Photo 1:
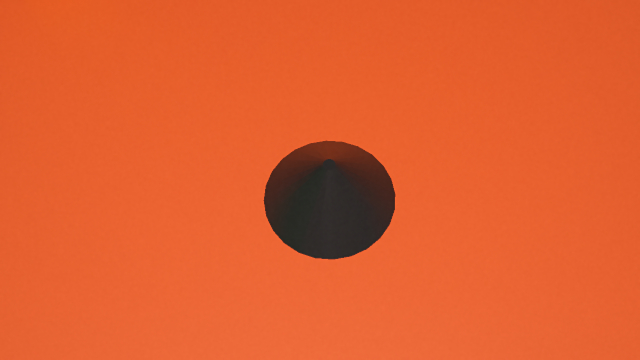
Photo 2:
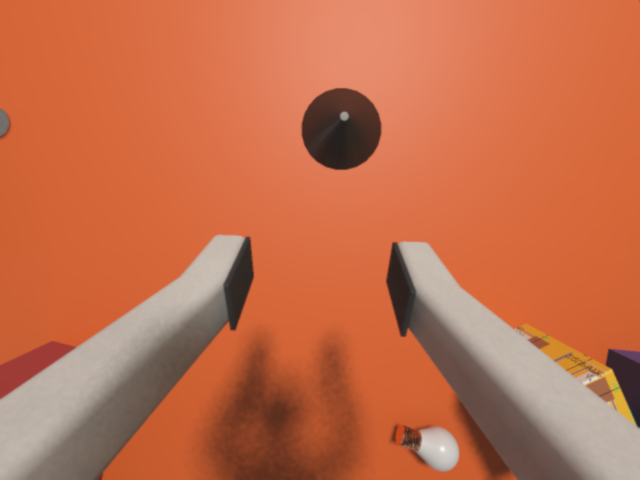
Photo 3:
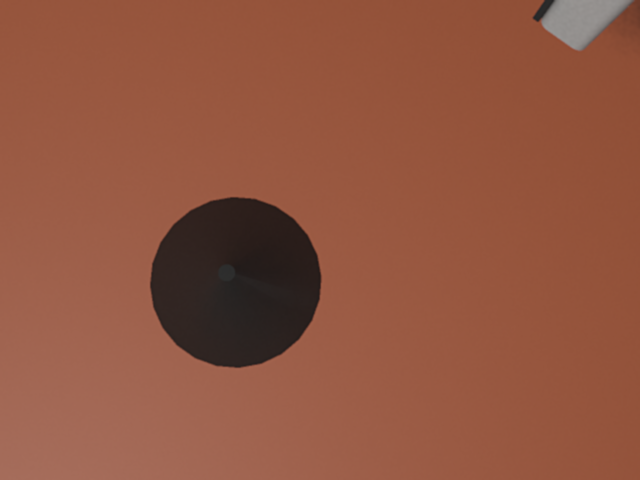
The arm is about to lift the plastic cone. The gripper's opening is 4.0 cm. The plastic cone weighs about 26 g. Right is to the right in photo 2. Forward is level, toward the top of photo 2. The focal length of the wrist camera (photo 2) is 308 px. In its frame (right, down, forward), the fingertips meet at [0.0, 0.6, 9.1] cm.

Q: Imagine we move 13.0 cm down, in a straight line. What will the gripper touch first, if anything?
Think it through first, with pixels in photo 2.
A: Path of the gripper's tip: [320, 259] to [321, 233]
Height above the table: 13.8 cm to 0.8 cm
Nothing is in the way.
Answer: Nothing

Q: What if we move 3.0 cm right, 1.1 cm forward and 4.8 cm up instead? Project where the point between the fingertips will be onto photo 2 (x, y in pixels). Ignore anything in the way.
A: [539, 233]

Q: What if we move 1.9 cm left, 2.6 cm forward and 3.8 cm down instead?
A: [275, 184]

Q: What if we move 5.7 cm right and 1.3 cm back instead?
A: [513, 304]

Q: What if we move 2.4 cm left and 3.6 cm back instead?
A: [240, 378]

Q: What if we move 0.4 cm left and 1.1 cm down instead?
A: [307, 254]

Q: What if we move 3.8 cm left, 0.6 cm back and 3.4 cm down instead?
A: [227, 261]

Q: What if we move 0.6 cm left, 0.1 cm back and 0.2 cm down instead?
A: [300, 263]

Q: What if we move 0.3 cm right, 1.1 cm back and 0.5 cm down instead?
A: [329, 290]
